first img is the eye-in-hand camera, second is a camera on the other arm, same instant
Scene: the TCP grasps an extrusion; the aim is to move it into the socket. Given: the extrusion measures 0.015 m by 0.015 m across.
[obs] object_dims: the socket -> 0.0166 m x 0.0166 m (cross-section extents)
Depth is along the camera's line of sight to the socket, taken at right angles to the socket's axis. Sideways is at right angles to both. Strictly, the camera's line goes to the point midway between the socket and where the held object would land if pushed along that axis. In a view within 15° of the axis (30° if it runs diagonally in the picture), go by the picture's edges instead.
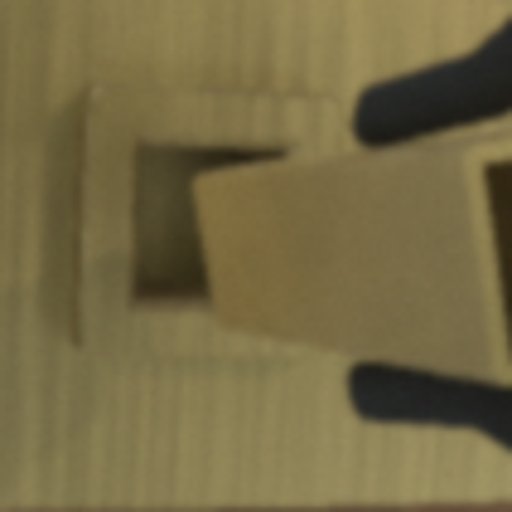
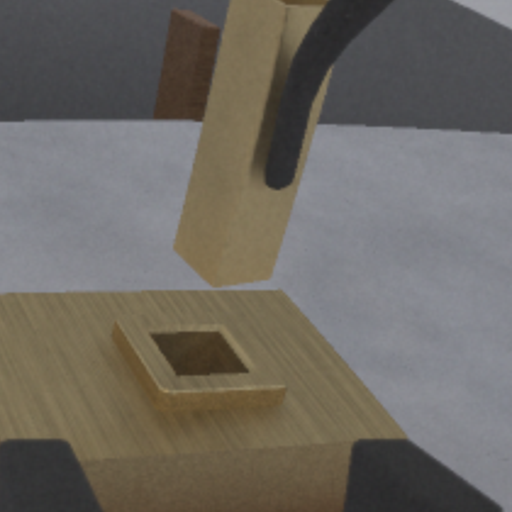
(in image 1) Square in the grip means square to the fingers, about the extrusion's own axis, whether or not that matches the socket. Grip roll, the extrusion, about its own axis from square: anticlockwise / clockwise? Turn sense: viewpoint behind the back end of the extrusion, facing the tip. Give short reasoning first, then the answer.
Across its tip, its midline runs from (265, 162) to (290, 318)
Square in the fingers, that would run from (281, 161) to (274, 319)
So it's rolled about 13° anticlockwise
So: anticlockwise
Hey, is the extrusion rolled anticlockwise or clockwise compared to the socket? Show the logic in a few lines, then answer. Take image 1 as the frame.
Across its tip, its midline runs from (265, 162) to (290, 318)
Matched to the socket, that would run from (280, 161) to (276, 319)
So it's rolled about 11° anticlockwise
So: anticlockwise
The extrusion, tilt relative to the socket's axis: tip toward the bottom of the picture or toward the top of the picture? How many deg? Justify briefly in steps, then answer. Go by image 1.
Tip at (278, 240)
30 mm back along its center line: (410, 243)
If it were straight, that would be at (406, 274)
The difference has a component of 31.3 px toward the top of the picture
At about 12.93 px/mm, that's 31.3 / 12.93 = 2.4 mm
Its back end leans asin(2.4 / 30) = 5° that way, so its tip points toward the bottom of the picture
So: 5° down
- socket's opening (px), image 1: (215, 224)
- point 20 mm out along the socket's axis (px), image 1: (277, 241)
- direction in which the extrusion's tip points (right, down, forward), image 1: [-0.19, -0.03, 0.98]
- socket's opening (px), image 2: (200, 348)
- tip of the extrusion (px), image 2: (222, 262)
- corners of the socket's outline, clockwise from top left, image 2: (149, 328), (220, 326), (253, 369), (179, 372)
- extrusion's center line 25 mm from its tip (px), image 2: (252, 149)
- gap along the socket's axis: 20.0 mm
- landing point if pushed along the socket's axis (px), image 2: (200, 348)
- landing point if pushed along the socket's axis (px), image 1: (216, 224)
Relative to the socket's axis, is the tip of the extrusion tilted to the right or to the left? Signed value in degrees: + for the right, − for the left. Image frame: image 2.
-2
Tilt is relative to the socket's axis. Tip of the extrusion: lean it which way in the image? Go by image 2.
Right
